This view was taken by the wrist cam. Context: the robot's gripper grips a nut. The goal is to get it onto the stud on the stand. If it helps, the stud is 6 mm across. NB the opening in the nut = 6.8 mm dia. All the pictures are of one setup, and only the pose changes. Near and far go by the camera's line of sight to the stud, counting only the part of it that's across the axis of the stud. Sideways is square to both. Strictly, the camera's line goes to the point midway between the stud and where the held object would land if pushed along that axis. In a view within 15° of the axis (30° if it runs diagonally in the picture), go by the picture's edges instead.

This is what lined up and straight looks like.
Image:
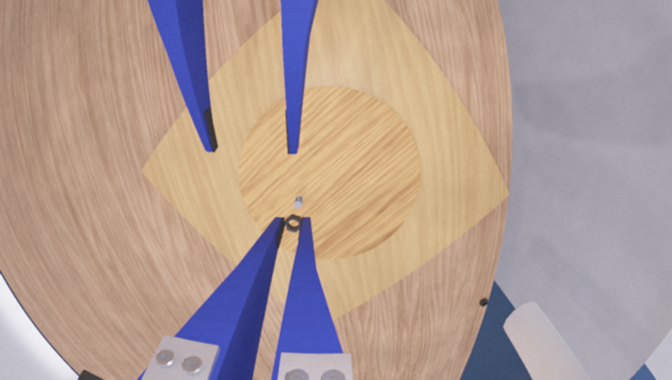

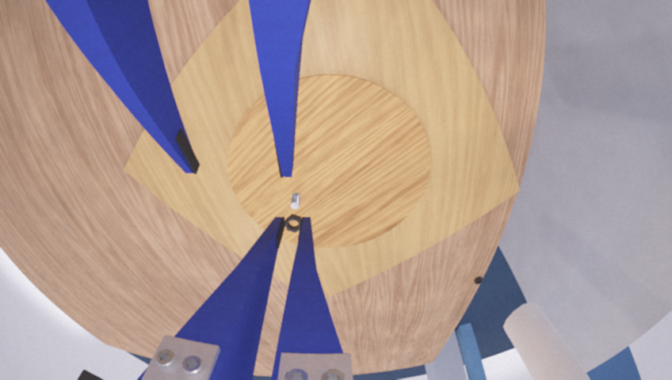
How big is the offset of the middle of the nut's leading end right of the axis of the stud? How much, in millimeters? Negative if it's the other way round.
0.8

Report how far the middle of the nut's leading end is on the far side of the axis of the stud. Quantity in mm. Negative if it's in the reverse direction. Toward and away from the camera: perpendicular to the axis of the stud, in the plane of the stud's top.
1.8

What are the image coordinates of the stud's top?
[294, 205]

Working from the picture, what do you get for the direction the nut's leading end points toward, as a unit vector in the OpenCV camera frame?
[0.00, -0.36, 0.93]

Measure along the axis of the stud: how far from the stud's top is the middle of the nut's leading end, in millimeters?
12.6 mm

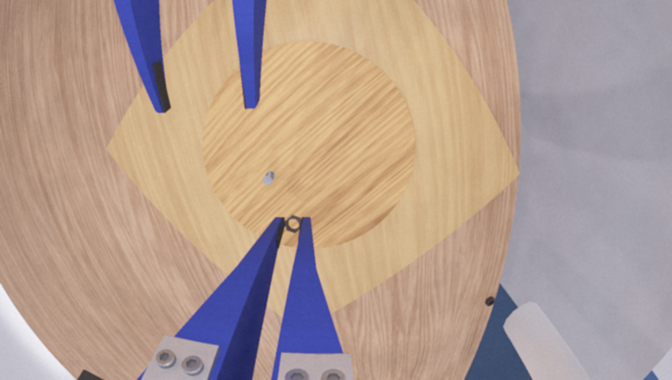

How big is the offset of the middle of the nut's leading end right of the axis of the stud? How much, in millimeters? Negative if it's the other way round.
24.6

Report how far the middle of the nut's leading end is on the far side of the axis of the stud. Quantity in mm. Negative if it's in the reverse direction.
19.5

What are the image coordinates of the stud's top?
[267, 180]

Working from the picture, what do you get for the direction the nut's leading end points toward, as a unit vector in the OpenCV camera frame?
[0.01, -0.04, 1.00]

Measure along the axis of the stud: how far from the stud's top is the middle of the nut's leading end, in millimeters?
1.8 mm
